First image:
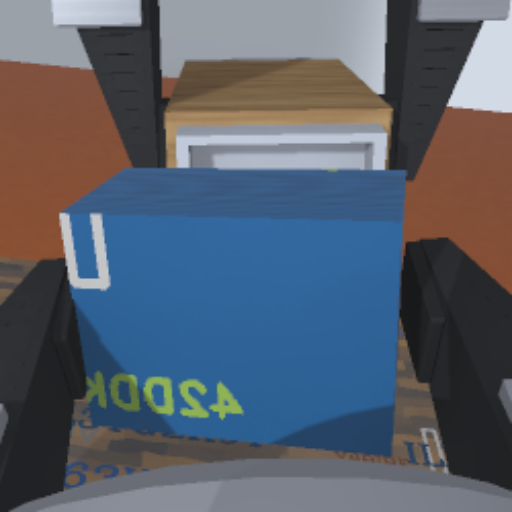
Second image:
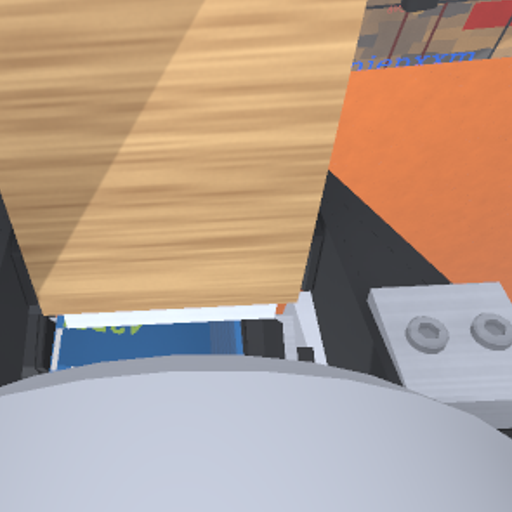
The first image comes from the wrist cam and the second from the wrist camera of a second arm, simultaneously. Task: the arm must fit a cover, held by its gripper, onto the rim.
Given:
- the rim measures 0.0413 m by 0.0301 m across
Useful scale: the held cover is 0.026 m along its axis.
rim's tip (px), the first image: (280, 208)
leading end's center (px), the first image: (263, 268)
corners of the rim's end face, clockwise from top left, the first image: (175, 136), (387, 133), (376, 274), (181, 276)
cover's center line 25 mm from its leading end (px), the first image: (228, 334)
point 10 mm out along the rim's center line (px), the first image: (283, 224)
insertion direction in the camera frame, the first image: [0.01, -0.42, 0.91]
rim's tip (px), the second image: (166, 262)
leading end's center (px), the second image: (151, 317)
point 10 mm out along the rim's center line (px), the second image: (168, 289)
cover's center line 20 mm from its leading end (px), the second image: (137, 356)
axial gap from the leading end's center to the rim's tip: 25.3 mm
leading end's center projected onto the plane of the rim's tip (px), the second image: (145, 255)
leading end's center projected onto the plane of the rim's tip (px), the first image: (257, 219)

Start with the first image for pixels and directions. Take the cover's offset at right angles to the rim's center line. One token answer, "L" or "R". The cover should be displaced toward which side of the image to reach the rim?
R

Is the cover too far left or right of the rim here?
left

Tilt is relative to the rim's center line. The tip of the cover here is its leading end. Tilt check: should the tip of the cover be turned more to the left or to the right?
left

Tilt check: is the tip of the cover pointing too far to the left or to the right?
right

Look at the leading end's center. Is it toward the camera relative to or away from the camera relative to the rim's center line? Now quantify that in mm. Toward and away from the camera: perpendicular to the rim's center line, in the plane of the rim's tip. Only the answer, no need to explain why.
away, 1.6 mm

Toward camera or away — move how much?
1.6 mm toward the camera.

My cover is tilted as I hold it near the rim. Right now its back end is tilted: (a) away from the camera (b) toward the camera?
b

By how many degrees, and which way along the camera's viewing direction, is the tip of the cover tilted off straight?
3° away from the camera

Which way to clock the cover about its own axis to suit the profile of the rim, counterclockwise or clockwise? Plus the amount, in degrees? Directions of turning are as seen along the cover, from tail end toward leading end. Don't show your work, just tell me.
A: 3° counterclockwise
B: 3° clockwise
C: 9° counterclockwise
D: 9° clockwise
B

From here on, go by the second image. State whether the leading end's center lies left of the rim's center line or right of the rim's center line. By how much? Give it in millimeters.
left, 4.5 mm

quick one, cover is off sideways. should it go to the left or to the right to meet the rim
to the right
